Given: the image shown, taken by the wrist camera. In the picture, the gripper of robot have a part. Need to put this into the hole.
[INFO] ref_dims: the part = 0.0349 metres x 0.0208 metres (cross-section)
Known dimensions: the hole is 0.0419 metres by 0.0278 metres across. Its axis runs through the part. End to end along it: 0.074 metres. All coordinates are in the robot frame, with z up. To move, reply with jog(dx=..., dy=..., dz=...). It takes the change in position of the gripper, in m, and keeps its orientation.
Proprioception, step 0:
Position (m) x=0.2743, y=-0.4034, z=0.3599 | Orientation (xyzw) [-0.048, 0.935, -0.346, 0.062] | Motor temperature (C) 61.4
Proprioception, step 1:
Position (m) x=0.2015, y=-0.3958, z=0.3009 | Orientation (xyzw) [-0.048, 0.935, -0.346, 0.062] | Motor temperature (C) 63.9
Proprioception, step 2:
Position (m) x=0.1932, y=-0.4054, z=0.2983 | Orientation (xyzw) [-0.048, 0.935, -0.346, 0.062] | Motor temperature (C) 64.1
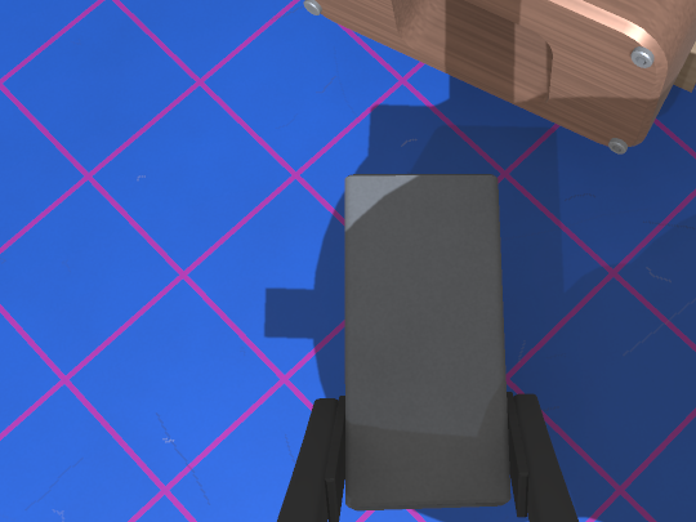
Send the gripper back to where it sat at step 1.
jog(dx=0.0083, dy=0.0096, dz=0.0026)

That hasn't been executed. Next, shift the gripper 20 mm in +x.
jog(dx=0.0200, dy=0.0000, dz=0.0000)
